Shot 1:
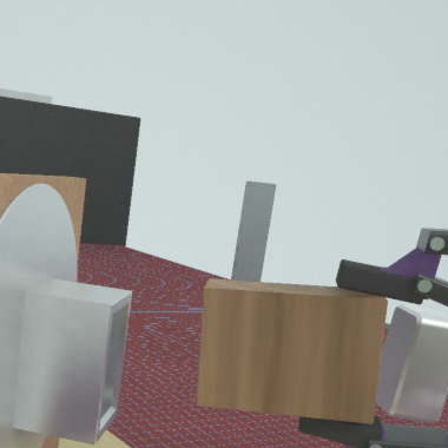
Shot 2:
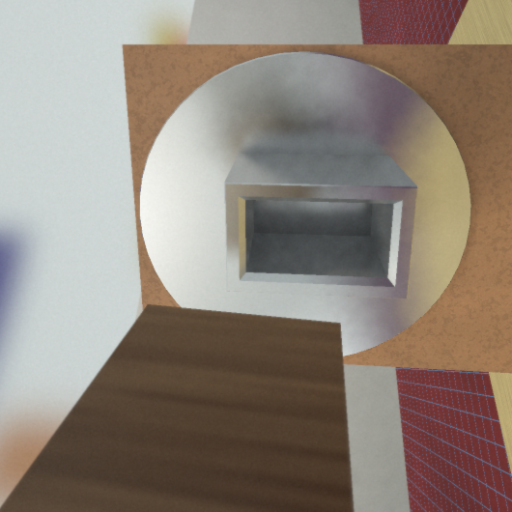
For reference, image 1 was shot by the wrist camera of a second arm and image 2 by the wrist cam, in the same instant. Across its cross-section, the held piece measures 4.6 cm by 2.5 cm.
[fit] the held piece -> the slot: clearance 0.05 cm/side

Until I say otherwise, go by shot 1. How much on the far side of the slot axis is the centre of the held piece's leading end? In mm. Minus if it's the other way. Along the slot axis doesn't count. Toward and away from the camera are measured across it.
-17.3

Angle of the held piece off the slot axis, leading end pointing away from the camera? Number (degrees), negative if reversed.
-1

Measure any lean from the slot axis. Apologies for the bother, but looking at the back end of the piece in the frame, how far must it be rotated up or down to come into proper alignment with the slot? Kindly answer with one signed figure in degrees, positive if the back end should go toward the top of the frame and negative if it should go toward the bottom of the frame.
-5°

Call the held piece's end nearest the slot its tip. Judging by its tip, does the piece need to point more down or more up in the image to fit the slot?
up

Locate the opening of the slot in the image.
(114, 365)

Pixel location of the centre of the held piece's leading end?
(202, 340)

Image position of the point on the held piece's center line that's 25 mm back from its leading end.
(267, 345)

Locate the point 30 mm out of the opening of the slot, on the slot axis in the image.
(183, 377)

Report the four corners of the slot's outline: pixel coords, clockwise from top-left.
(113, 317), (127, 307), (115, 406), (101, 425)

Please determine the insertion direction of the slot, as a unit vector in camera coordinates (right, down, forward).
[-0.96, -0.16, 0.24]

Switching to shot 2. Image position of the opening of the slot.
(317, 242)

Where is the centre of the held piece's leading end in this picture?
(241, 358)

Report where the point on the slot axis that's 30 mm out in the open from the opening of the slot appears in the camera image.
(325, 299)

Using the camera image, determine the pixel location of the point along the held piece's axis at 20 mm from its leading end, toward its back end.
(220, 434)

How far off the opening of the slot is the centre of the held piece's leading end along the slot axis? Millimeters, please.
36.7 mm

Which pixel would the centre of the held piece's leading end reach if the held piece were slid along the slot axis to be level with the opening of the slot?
(254, 274)

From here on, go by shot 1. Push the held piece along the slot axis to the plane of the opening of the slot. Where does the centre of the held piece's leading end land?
(113, 325)
